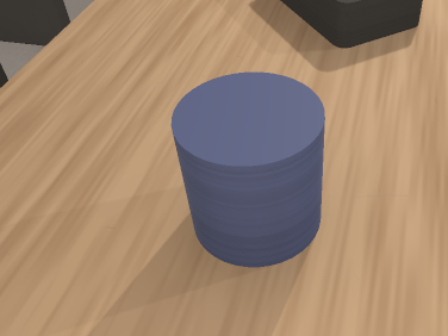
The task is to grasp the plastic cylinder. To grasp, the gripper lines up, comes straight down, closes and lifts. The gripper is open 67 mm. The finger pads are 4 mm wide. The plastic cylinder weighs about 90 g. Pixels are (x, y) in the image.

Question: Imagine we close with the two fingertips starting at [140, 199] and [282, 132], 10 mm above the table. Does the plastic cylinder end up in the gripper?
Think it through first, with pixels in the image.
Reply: Way in: clear.
The fingers overlap it by 40 mm from their tips.
They meet a corner or a slope.
That's too steep for friction to hold.
Answer: No.
